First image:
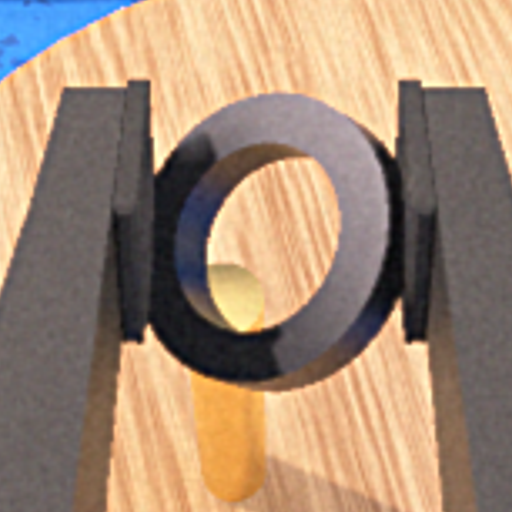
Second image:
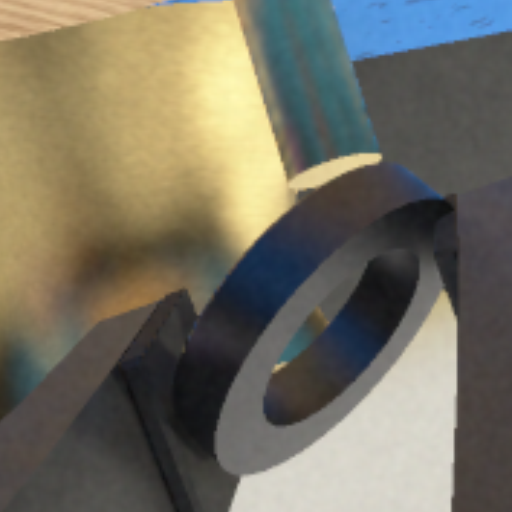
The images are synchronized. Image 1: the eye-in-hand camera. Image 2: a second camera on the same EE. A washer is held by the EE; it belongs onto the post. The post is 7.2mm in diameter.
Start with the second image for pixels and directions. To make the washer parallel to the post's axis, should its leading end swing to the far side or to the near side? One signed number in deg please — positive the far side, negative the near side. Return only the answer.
-17

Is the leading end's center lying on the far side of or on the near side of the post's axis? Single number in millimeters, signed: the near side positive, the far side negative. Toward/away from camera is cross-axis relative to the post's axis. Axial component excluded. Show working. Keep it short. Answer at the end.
The second image: leading end at x=299, y=297, post at x=335, y=171
The first image: leading end at x=285, y=248, post at x=222, y=298
Let g be the gap along the axis, d the offset away from the second image's camera, and s the offset to the right in the second image
s ≈ -5.2 mm
In the second image it looks 8.0 mm out along the axis: 0.97 g + 0.22 d + 0.01 s = 8.0
In the first image it looks 3.8 mm out along the axis: 0.43 g + 0.88 d + 0.21 s = 3.8
Solving: g = 7.9 mm, d = 1.7 mm
=> -1.7

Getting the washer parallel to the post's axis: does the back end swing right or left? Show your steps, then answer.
Leading end at x=299, y=297
10 mm back along its center line: x=397, y=384
If it were straight, that would be at x=339, y=432
The difference has a component of 70.0 px right
At about 14.29 px/mm, that's 70.0 / 14.29 = 4.9 mm
Its back end leans asin(4.9 / 10) = 29° that way, so its leading end points left
=> Left

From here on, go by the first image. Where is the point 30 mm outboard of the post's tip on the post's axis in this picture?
x=211, y=116

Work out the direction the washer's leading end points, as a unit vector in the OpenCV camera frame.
[0.53, 0.36, 0.77]

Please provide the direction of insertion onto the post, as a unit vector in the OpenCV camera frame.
[0.00, 0.60, 0.80]

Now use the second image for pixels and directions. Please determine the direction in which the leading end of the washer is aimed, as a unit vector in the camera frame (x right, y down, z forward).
[-0.73, -0.53, 0.42]

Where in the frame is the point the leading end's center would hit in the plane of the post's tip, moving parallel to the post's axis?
x=269, y=197

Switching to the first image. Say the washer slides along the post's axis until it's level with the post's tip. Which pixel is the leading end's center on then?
x=284, y=289

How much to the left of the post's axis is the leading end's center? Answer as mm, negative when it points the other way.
-5.4

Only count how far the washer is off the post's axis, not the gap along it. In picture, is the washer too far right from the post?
Yes
